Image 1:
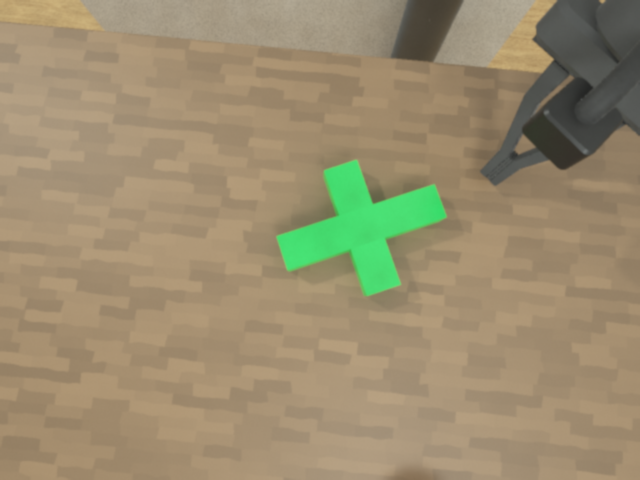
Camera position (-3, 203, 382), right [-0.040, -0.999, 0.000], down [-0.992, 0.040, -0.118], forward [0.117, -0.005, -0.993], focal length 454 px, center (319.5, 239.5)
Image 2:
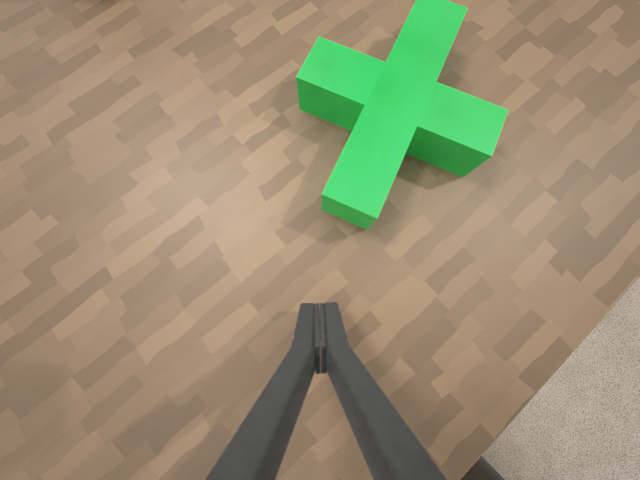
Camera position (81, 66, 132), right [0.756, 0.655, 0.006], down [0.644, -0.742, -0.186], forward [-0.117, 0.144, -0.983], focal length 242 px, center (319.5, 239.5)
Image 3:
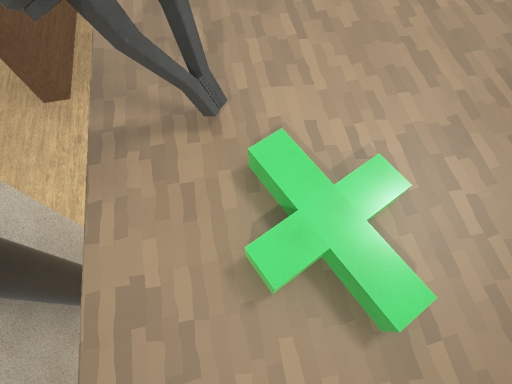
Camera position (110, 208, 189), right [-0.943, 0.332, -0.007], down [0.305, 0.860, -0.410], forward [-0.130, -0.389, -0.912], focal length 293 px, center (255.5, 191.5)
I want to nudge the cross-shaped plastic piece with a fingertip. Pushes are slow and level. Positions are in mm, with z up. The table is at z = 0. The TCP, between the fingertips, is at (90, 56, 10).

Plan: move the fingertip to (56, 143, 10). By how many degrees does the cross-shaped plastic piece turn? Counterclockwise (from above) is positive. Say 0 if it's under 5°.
0
